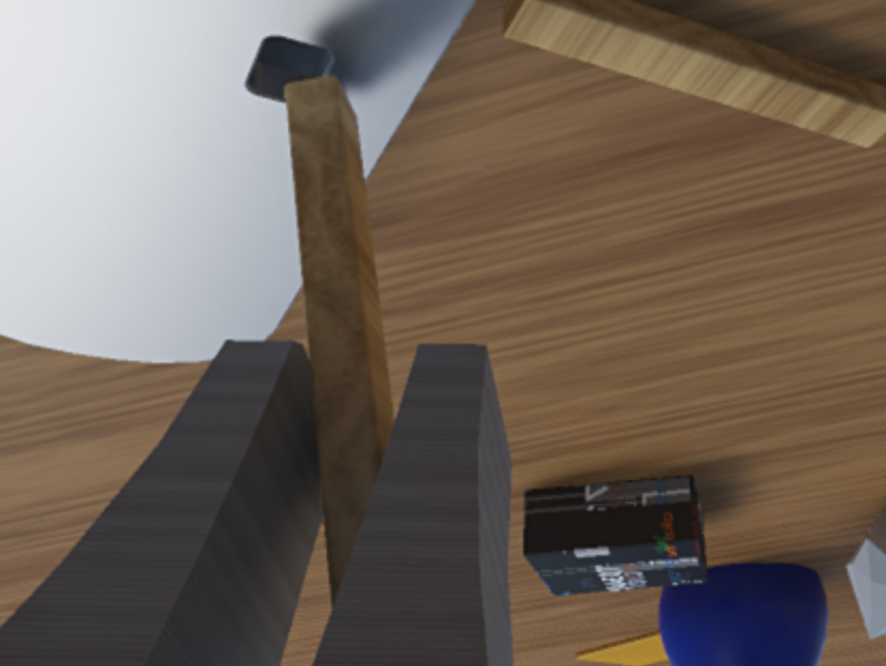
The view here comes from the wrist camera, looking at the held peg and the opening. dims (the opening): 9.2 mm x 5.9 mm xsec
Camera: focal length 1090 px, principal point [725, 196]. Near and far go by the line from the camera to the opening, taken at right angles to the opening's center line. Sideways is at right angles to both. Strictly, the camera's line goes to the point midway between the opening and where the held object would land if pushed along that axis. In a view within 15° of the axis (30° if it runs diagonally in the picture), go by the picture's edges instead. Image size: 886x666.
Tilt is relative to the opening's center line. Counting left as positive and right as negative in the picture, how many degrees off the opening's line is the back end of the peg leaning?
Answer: -12°

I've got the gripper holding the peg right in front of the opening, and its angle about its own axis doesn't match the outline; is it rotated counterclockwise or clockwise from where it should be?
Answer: It's rotated 31° counterclockwise from where it should be.

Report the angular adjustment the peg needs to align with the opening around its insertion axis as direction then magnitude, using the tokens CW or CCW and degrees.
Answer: CW 31

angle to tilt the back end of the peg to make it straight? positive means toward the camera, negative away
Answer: +2°

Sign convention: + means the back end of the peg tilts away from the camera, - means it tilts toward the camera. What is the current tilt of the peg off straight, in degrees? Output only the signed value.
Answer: +2

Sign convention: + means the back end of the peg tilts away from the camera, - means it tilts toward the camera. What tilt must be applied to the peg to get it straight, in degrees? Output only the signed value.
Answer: -2

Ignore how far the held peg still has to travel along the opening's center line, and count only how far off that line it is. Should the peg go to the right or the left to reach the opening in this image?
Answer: The left
